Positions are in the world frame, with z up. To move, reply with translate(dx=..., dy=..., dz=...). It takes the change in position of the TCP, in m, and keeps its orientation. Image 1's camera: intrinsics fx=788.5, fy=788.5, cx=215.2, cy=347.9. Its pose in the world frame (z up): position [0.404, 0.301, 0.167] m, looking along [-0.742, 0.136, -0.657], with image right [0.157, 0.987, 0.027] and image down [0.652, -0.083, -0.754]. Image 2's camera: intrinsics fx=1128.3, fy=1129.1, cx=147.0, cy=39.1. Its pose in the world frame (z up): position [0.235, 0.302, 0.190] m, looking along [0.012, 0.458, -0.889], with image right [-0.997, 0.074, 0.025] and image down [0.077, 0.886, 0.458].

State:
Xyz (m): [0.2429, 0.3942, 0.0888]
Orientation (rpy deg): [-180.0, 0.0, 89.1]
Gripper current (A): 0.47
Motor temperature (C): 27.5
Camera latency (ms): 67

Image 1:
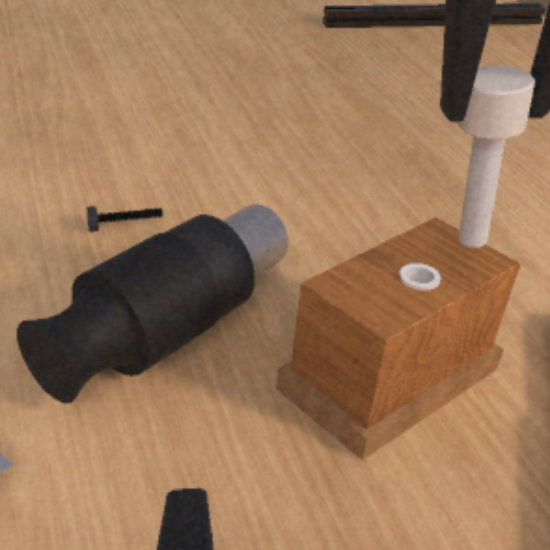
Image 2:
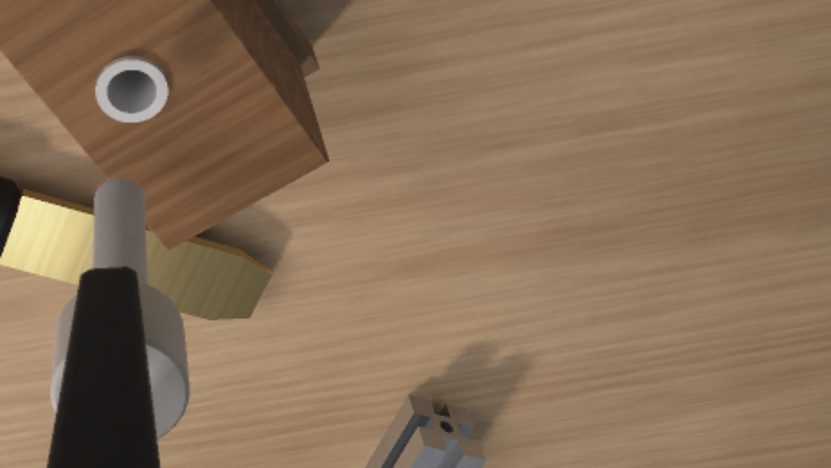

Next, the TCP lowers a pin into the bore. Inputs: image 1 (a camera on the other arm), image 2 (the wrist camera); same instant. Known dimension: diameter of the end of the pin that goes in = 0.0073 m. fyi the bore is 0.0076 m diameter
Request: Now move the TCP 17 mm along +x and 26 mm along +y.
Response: translate(dx=0.0170, dy=0.0260, dz=0.0000)

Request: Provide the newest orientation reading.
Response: [-180.0, 0.0, 89.1]

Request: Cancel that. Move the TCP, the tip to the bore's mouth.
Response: translate(dx=-0.0028, dy=-0.0108, dz=-0.0125)
